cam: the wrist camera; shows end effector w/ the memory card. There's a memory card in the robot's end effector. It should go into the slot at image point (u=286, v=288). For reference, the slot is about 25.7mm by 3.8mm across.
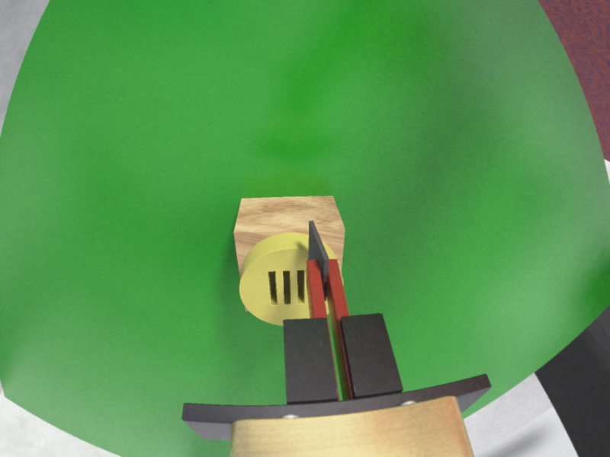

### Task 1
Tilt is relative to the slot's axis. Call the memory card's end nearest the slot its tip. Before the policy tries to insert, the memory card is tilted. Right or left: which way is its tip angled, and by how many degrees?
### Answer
Left, 6 degrees
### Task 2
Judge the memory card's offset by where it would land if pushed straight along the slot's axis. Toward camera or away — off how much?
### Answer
31.8 mm toward the camera.
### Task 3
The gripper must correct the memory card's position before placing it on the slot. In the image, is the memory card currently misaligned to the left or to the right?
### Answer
To the right
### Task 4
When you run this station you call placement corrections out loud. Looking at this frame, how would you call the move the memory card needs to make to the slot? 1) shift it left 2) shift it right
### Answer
1
